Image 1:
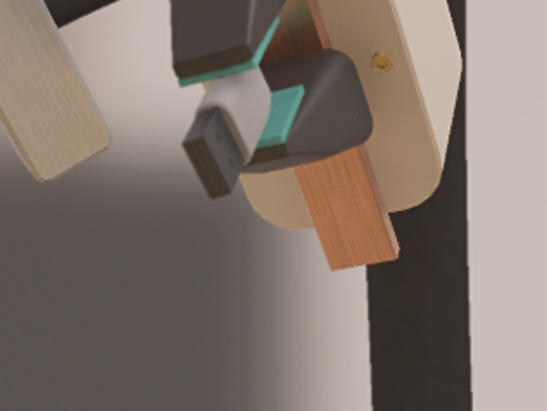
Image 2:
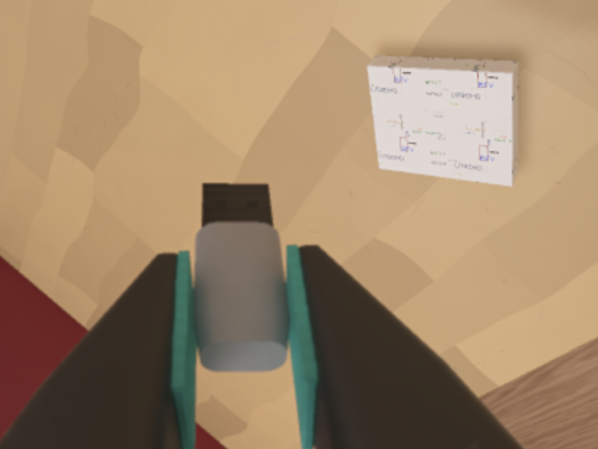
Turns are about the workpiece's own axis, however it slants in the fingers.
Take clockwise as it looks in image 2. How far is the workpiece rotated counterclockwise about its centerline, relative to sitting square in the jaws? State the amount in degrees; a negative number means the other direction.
-5

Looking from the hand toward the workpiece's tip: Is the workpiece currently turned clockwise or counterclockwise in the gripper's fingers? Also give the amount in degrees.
5 deg clockwise
